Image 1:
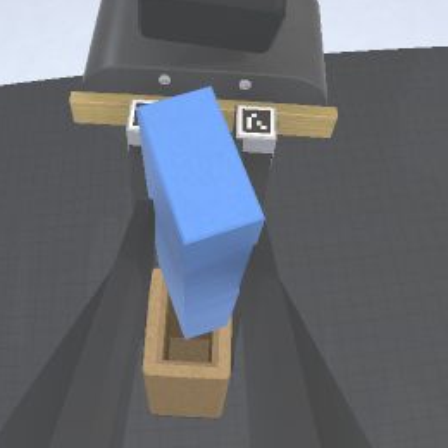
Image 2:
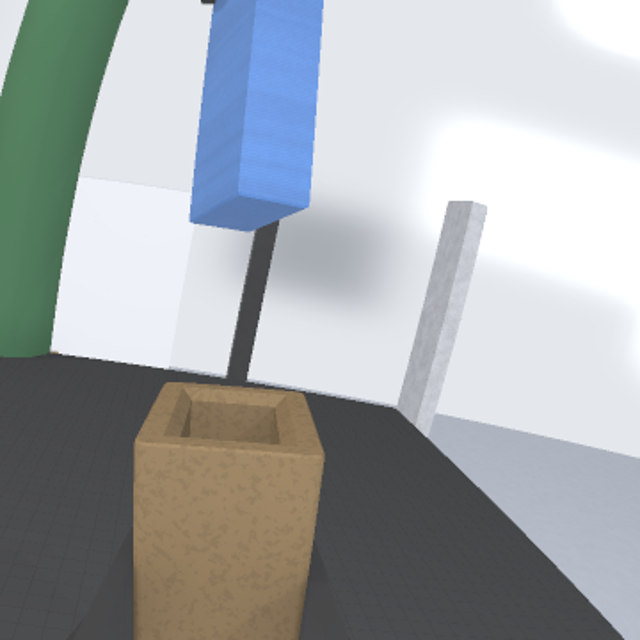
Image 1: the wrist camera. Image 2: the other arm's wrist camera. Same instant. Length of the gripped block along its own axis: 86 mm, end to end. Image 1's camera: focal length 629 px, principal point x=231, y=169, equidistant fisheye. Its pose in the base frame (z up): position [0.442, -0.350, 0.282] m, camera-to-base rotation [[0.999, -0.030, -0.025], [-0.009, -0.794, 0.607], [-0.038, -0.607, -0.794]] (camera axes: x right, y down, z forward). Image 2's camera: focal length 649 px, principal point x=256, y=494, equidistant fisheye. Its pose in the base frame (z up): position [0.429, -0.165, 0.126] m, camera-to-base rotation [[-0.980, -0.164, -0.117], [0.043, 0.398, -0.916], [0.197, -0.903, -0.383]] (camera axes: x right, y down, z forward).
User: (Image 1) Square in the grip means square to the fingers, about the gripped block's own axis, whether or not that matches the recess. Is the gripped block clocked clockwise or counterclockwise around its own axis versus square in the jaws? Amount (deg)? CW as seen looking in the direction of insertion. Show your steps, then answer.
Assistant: Across its leading end, its midline runs from x=172, y=300 to x=211, y=287
Square in the fingers, that would run from x=171, y=292 to x=212, y=295
So it's rolled about 22° counterclockwise
Answer: counterclockwise, 22 degrees

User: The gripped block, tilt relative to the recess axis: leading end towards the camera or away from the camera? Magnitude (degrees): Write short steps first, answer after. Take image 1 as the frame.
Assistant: Leading end at x=192, y=294
50 mm back along its center line: x=194, y=237
If it were straight, that would be at x=196, y=187
The difference has a component of 46.6 px towards the camera
At about 4.19 px/mm, that's 46.6 / 4.19 = 11.1 mm
Its tail end leans asin(11.1 / 50) = 13° that way, so its leading end points away from the camera
Answer: away, 13 degrees

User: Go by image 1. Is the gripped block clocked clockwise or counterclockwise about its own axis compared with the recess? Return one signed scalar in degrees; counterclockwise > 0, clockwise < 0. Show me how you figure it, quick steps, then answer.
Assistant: Across its leading end, its midline runs from x=172, y=300 to x=211, y=287
Matched to the recess, that would run from x=171, y=292 to x=212, y=295
So it's rolled about 22° counterclockwise
Answer: 22

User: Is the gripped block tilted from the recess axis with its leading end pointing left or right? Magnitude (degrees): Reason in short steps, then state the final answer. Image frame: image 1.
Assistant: Leading end at x=192, y=294
50 mm back along its center line: x=194, y=237
If it were straight, that would be at x=196, y=187
The difference has a component of 0.1 px left
At about 5.01 px/mm, that's 0.1 / 5.01 = 0.0 mm
Its tail end leans asin(0.0 / 50) = 0° that way
Answer: 0 degrees

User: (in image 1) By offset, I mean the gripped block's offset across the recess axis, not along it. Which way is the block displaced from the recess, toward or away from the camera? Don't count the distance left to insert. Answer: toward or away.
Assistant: toward

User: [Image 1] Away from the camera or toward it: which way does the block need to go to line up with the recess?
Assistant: away

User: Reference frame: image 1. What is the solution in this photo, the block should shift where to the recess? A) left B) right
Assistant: A

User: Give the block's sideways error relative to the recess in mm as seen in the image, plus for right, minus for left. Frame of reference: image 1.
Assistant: +0.7 mm
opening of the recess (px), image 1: x=189, y=321
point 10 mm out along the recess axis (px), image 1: x=189, y=308
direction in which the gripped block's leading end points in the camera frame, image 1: [-0.07, 0.41, 0.91]
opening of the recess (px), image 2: x=232, y=412
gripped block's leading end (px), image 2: x=244, y=215
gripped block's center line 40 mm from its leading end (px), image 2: x=263, y=14
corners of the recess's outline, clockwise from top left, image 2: x=192, y=390, x=275, y=396, x=283, y=440, x=178, y=432
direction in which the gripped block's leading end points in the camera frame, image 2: [-0.08, 0.98, 0.17]
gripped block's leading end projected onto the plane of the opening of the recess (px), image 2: x=228, y=403
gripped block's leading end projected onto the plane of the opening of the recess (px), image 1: x=190, y=338
